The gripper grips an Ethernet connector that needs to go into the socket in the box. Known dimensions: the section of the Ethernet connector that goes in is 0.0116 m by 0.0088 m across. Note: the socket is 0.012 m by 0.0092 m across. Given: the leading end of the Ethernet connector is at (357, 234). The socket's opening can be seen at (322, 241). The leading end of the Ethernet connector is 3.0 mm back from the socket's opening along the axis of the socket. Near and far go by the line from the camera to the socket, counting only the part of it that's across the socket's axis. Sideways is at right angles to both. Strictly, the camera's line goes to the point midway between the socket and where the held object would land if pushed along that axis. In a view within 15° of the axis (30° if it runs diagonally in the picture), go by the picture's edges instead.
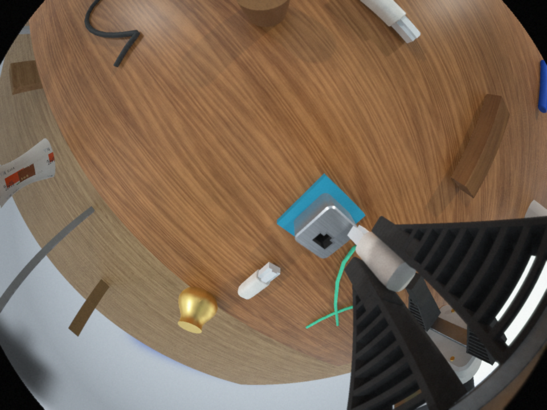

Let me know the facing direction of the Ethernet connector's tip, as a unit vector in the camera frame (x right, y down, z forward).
[-0.03, -0.25, 0.97]

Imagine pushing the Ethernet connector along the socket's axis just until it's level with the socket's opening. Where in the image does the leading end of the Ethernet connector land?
(355, 231)

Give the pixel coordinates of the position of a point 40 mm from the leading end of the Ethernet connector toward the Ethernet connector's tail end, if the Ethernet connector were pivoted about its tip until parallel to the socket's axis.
(381, 286)

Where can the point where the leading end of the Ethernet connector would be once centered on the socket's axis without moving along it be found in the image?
(323, 244)

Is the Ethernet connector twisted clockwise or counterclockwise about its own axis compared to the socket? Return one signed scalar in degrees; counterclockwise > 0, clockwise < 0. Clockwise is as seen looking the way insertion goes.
12

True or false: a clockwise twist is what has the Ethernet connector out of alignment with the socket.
False

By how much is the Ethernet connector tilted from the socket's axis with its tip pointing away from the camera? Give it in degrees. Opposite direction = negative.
10

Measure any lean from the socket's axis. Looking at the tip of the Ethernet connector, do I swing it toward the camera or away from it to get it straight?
Toward

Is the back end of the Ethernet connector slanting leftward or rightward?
It slants rightward.

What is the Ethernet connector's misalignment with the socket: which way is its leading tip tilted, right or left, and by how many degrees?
Left, 10 degrees

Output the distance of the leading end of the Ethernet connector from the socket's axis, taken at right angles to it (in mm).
21 mm
